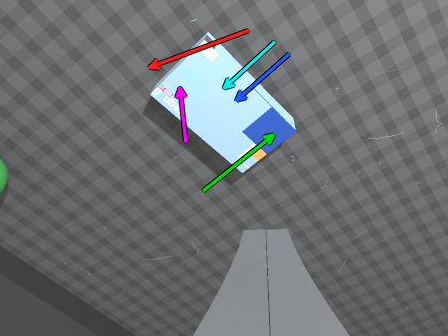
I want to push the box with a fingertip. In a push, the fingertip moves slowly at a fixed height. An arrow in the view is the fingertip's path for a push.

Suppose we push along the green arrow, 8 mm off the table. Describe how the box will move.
It slides, and turns counterclockwise by about 35° (seen from above).
